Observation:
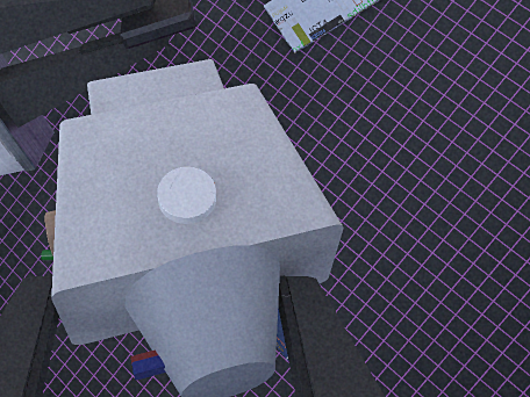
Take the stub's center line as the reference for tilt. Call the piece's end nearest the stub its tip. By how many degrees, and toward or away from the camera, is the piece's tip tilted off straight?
12 degrees, toward the camera.

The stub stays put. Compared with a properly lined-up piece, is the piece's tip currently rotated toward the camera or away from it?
The tip is rotated 12° toward the camera.

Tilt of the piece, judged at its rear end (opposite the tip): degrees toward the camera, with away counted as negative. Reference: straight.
-12°

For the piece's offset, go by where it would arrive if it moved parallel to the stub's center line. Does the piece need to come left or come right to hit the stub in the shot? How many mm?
Right, 2.3 mm

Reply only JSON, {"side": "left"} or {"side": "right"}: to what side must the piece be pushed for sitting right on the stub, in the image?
{"side": "right"}

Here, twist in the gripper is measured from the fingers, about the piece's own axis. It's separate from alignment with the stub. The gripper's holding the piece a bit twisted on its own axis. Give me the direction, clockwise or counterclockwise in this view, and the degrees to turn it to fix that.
Clockwise, 3°

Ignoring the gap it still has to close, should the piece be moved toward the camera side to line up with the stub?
Yes

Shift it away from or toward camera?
Toward

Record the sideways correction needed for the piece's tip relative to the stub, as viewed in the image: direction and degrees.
Right, 9°

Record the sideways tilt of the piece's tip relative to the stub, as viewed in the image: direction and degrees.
Left, 9°

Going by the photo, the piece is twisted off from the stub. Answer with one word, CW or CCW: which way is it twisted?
CW

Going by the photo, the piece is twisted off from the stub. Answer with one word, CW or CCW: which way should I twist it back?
CCW

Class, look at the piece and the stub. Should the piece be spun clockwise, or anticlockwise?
anticlockwise
